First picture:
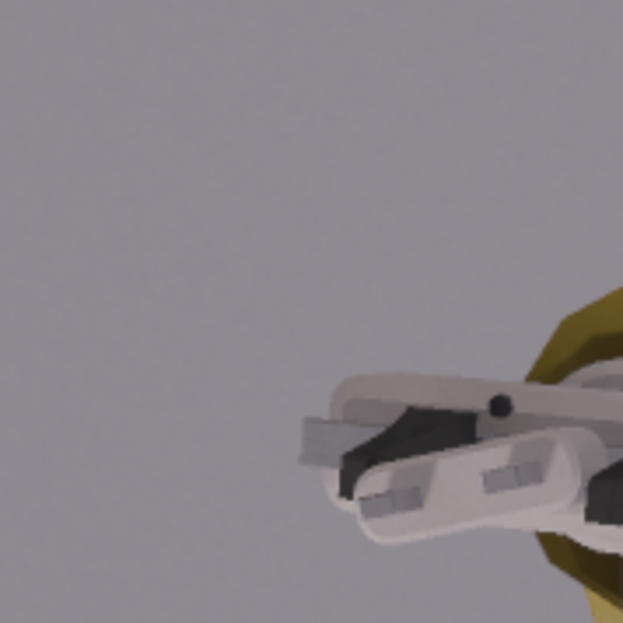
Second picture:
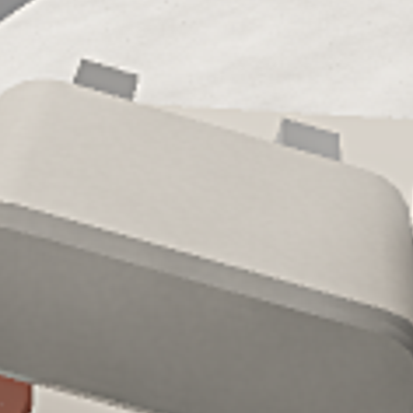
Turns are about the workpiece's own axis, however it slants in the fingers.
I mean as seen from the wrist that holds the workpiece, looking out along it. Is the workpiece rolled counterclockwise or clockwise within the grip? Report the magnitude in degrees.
17 deg clockwise

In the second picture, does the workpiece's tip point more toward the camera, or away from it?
away

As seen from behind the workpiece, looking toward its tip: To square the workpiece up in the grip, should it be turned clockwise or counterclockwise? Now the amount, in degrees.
17 deg counterclockwise

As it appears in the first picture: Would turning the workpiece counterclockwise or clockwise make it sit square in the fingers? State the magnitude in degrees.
17 deg clockwise

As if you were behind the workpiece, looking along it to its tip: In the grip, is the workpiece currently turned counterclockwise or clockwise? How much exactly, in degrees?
17 deg clockwise
